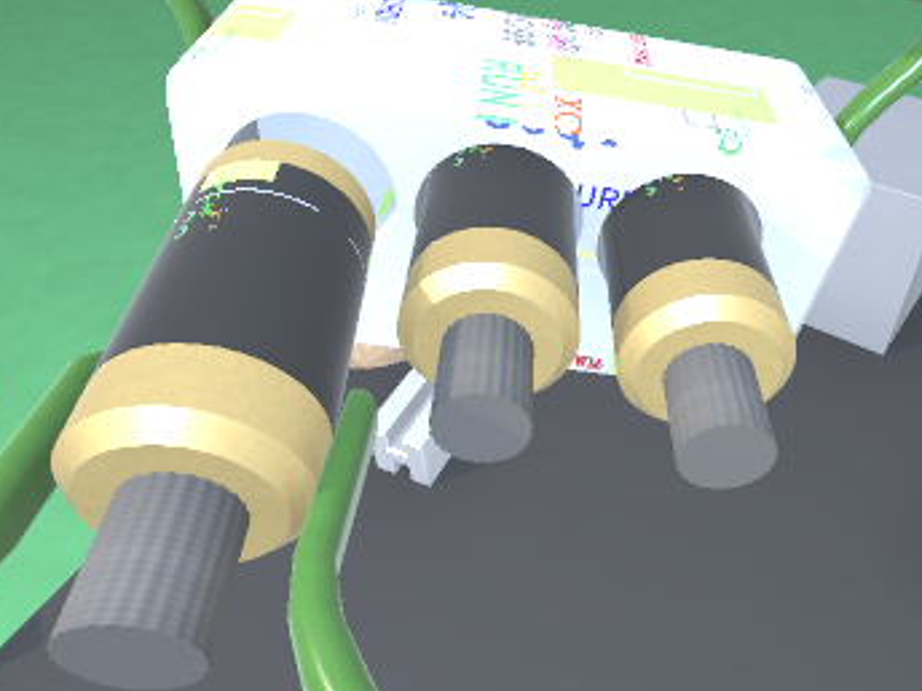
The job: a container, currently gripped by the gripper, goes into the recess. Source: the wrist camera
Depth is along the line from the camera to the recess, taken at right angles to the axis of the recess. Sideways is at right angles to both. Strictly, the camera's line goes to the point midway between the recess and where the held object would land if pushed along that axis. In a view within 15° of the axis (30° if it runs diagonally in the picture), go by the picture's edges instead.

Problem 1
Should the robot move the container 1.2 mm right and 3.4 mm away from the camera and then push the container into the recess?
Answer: Not yet. Swing the container's tail end 3 degrees left, pivoting on its leading end. Then make that move, and guide it straight in.

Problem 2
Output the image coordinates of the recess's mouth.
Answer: (309, 193)

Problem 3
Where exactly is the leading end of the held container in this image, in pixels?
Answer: (290, 209)

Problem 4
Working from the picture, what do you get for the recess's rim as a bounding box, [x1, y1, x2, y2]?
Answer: [220, 112, 396, 264]

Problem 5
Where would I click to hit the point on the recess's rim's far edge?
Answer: (281, 254)

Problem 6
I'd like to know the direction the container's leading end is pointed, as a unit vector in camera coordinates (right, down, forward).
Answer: [-0.03, -0.69, 0.72]

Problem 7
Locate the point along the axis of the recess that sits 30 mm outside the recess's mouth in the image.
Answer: (242, 344)

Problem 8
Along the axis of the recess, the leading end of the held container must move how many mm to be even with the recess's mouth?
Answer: 9.5 mm

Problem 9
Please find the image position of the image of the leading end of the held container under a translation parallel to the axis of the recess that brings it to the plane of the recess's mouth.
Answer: (309, 169)

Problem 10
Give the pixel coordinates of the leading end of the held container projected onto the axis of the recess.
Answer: (291, 233)
